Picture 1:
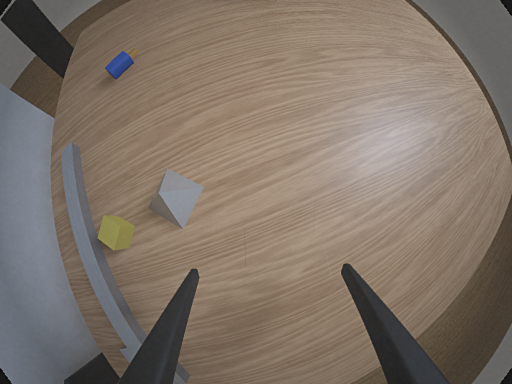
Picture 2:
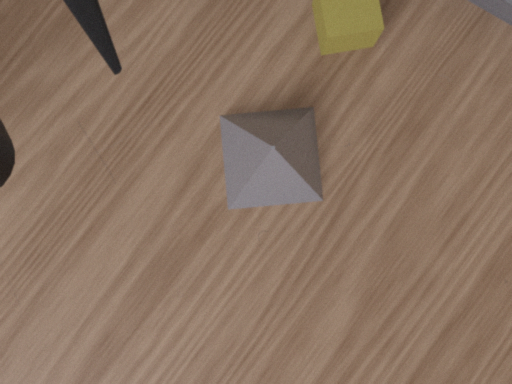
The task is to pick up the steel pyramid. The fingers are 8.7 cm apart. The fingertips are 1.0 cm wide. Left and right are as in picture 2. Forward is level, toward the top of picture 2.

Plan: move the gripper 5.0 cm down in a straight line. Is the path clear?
No
